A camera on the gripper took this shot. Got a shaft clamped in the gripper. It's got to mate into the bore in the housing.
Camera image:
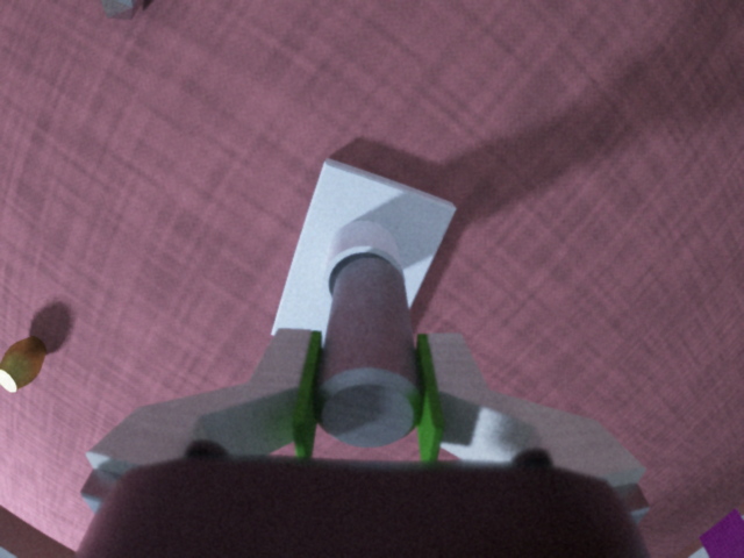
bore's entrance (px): (363, 284)
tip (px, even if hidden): (370, 287)
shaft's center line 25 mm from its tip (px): (369, 333)
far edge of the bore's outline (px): (365, 314)
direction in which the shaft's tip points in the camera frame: [0.00, -0.43, 0.90]
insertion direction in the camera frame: [-0.04, -0.45, 0.89]
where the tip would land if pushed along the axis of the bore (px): (370, 286)
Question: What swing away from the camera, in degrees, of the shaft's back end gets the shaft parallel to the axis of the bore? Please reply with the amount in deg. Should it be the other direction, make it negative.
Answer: 1
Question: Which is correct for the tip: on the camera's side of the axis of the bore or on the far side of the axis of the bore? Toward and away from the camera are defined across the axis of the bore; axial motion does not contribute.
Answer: far side
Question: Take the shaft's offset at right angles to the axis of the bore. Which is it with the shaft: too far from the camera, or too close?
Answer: Too far from the camera, 0.7 mm.
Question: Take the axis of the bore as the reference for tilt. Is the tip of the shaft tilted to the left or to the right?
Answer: The tip is tilted to the right.
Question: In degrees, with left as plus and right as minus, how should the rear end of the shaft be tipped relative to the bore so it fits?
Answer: -2°
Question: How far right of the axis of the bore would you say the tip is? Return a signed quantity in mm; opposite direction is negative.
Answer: 1.8
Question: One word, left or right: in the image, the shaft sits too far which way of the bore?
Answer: right
